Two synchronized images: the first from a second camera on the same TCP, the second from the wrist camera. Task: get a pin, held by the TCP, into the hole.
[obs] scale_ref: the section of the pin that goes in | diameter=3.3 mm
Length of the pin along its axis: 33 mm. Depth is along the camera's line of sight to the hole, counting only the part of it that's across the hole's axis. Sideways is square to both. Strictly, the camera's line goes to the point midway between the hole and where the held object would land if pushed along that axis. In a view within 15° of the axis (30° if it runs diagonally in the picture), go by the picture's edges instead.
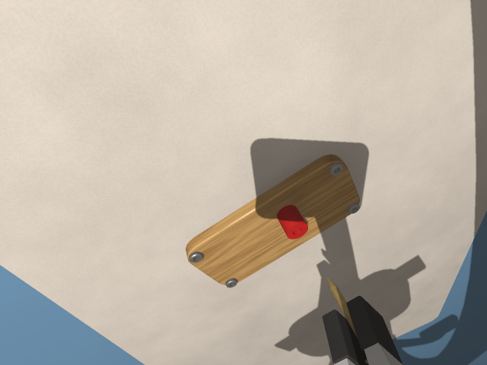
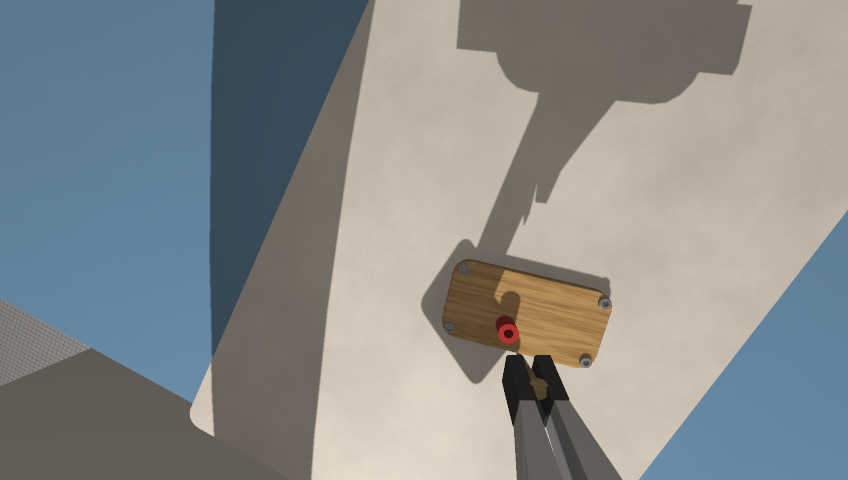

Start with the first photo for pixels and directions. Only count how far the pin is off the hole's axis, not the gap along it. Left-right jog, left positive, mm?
1 mm

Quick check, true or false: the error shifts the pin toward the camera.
False

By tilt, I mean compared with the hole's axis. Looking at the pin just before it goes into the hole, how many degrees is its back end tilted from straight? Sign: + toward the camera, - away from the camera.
-6°
